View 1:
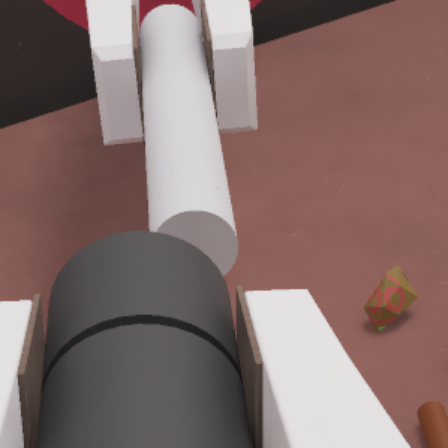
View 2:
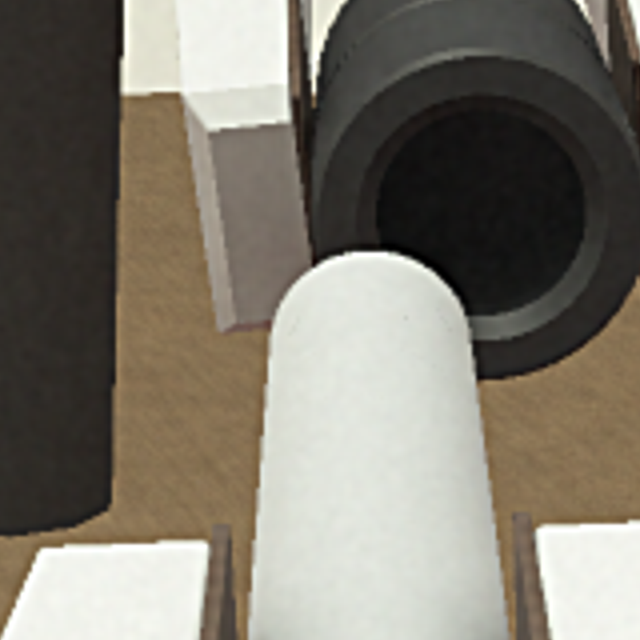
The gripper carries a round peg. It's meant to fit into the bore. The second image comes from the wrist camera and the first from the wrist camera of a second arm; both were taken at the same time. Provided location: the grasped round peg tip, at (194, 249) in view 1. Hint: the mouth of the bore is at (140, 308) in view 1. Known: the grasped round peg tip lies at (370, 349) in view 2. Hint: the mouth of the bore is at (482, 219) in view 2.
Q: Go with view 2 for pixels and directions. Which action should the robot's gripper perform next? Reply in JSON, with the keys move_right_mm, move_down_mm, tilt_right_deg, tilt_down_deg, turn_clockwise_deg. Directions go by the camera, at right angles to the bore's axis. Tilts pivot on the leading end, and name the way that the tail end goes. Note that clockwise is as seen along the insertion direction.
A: {"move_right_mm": 6.4, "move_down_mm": -2.8, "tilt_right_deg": 0, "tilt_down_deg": 0, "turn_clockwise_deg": 0}
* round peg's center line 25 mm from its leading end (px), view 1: (184, 157)
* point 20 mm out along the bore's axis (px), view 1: (136, 218)
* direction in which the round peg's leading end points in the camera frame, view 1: [0.05, 0.59, -0.81]
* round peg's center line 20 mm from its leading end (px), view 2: (374, 474)
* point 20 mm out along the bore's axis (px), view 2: (498, 318)
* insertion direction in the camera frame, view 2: [-0.04, -0.39, 0.92]
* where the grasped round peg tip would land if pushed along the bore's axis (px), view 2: (368, 268)
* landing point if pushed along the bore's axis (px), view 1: (202, 322)
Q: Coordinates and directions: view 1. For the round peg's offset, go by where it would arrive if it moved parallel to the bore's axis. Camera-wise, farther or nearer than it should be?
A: Farther
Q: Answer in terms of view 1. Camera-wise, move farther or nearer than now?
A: Nearer
